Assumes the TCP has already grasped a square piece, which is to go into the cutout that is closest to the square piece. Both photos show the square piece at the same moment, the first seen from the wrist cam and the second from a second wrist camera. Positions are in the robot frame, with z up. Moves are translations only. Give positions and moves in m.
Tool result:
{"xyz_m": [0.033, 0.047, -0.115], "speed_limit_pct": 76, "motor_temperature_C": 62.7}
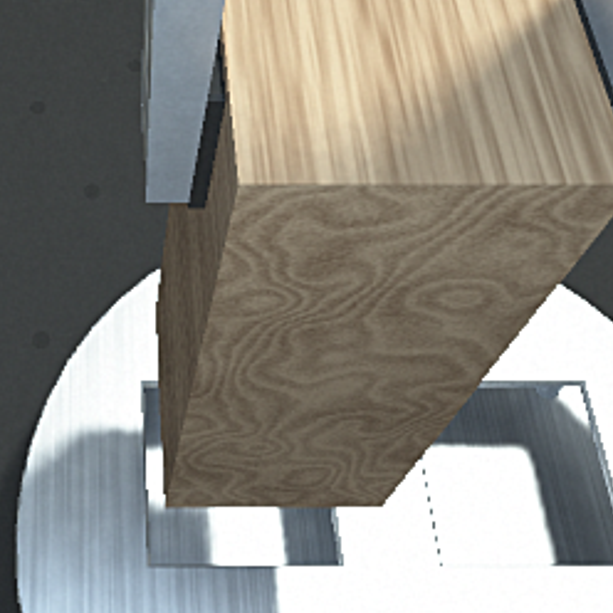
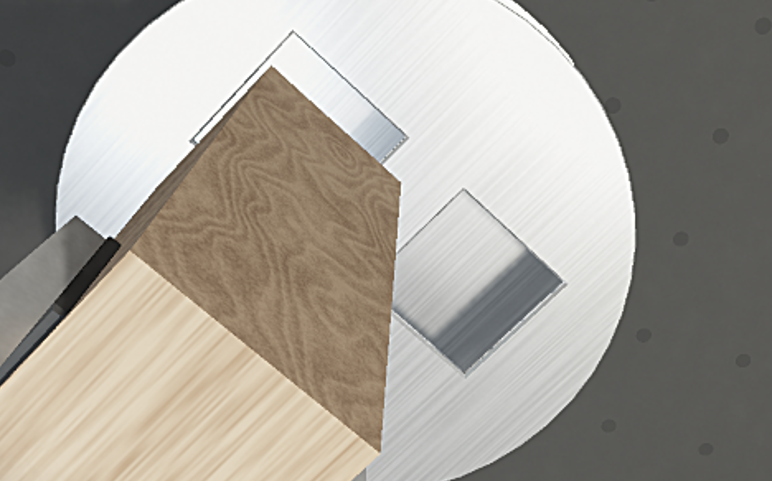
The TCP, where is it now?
[0.033, 0.047, -0.115]
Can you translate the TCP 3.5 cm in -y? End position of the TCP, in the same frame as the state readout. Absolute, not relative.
[0.033, 0.012, -0.115]
